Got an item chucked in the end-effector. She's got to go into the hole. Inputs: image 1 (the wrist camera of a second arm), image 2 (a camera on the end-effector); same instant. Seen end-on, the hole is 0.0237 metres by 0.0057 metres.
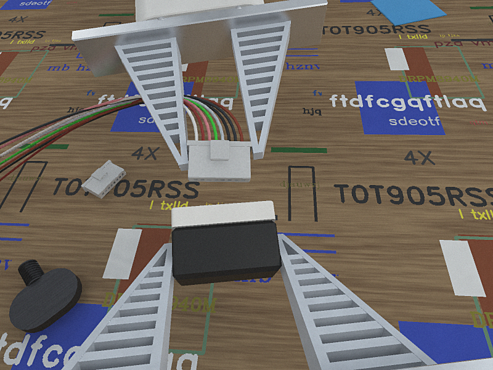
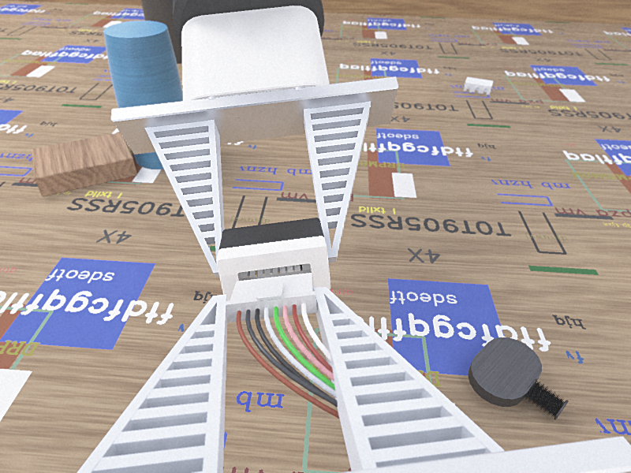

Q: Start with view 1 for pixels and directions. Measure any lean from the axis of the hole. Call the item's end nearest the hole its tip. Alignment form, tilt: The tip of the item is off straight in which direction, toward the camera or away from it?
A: The tip is off straight by 5° away from the camera.
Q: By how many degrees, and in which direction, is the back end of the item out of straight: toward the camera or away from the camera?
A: 5°, toward the camera
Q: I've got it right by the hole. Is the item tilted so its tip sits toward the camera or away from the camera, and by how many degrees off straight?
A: Tip away from the camera, 5°
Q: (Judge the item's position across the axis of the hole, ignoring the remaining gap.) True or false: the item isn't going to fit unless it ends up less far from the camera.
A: False
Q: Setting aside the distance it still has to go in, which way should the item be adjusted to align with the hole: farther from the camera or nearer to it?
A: Farther
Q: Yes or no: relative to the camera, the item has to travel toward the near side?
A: No
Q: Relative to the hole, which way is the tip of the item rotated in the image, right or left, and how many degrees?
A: Left, 5 degrees
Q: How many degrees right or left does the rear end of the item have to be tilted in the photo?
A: 5° left.
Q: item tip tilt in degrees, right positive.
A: -5
